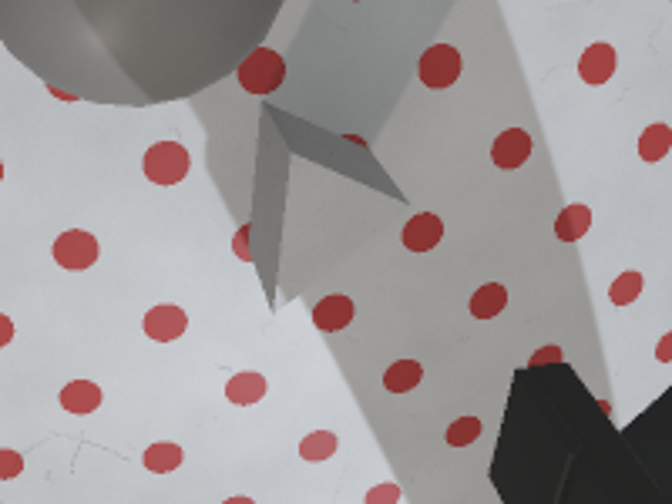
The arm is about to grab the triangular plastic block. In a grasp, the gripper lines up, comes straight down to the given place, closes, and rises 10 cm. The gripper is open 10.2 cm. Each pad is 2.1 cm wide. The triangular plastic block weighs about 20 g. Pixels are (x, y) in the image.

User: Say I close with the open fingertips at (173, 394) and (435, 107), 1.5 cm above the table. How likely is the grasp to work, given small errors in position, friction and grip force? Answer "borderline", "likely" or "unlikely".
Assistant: borderline
